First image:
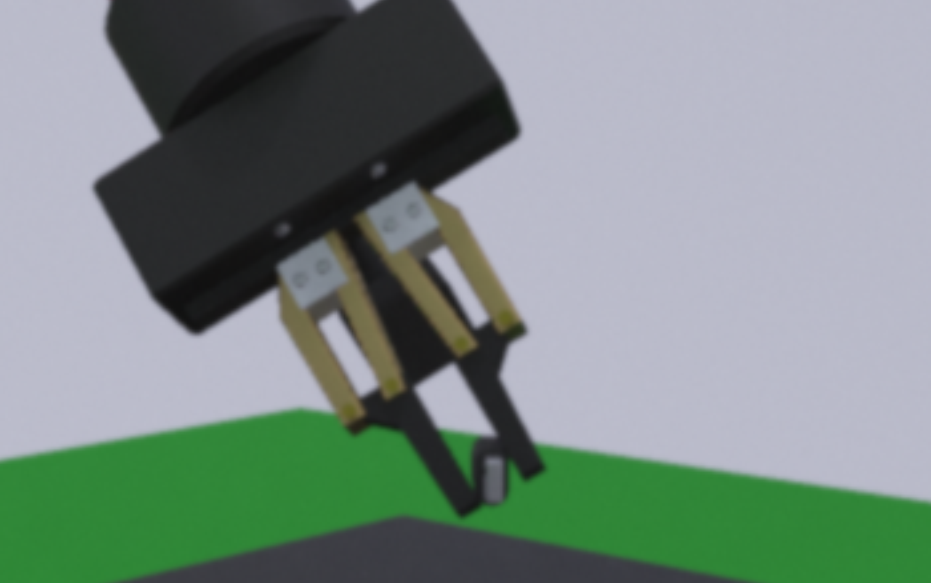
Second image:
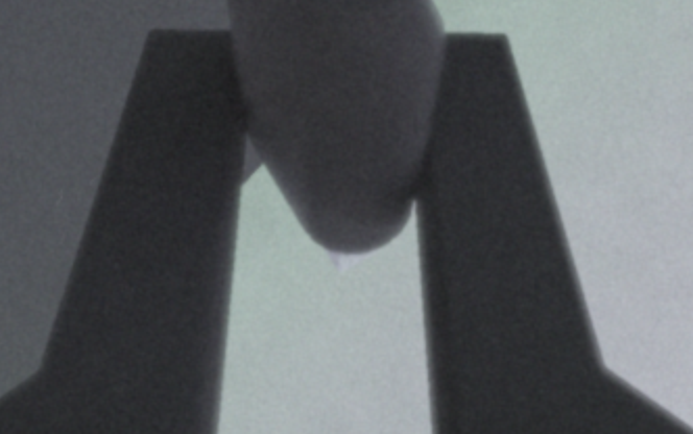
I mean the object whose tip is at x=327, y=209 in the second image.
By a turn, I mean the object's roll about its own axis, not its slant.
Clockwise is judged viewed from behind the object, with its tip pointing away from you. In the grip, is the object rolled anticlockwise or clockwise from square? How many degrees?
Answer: 31° anticlockwise

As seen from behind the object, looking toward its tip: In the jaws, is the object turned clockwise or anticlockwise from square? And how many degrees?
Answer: 31° anticlockwise

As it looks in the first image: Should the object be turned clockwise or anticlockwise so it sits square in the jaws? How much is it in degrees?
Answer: 31° anticlockwise

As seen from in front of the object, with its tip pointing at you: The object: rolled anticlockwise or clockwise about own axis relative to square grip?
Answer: clockwise
